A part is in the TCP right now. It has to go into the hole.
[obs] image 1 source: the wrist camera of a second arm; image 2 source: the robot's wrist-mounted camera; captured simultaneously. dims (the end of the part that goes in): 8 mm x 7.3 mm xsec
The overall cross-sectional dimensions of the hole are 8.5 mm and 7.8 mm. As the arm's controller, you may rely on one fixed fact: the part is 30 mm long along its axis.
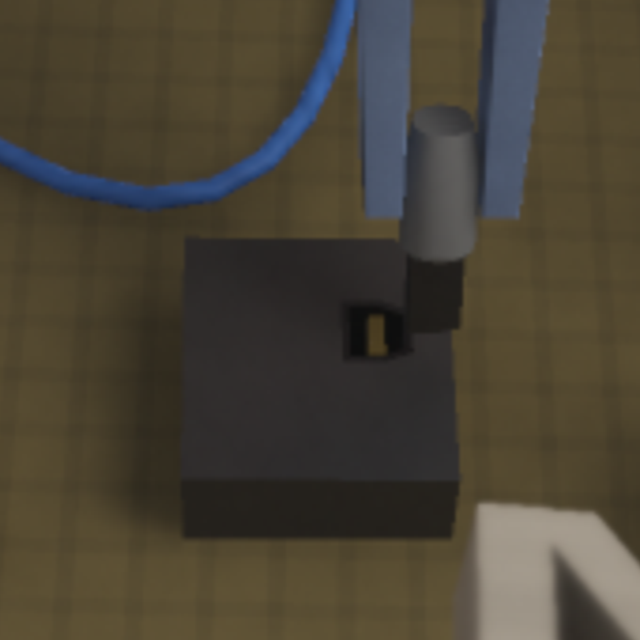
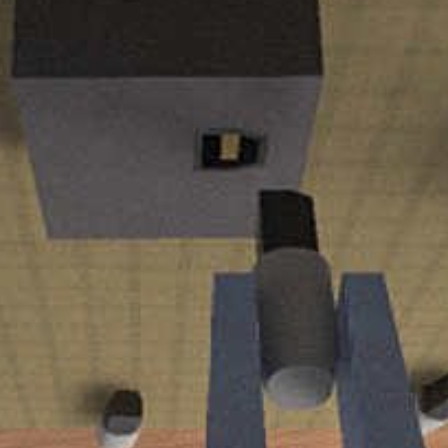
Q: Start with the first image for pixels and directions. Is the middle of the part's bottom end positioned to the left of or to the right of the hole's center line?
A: Right
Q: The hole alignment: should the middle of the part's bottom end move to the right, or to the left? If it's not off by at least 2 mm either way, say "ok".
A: Left
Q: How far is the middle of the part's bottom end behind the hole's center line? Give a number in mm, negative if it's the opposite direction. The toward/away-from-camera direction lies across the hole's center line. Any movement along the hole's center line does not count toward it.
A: -2
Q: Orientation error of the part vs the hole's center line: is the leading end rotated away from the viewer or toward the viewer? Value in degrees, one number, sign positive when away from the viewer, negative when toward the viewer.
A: -18.4
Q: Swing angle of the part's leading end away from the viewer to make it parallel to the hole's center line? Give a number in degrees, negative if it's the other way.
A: 18.4
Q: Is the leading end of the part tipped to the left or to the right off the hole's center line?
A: Right
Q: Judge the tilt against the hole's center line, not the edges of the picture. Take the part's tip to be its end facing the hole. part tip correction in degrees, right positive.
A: -2.7
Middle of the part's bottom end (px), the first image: (432, 317)
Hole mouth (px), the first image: (377, 331)
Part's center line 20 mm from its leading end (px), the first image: (439, 189)
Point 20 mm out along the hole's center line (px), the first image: (385, 238)
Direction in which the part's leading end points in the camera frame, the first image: [-0.03, 0.77, 0.64]
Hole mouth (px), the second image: (230, 151)
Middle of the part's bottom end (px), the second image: (283, 211)
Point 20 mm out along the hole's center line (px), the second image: (234, 287)
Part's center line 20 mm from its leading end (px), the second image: (293, 322)
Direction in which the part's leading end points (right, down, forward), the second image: [0.00, -0.77, 0.64]
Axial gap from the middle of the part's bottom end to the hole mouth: 7 mm
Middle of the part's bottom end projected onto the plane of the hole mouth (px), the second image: (281, 163)
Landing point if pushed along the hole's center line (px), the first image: (428, 350)
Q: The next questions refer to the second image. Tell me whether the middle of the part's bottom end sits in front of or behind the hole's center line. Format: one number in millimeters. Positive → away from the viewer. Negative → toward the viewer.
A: 4
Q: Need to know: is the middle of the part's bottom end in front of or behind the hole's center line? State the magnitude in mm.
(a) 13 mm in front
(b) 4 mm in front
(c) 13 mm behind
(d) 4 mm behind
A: d
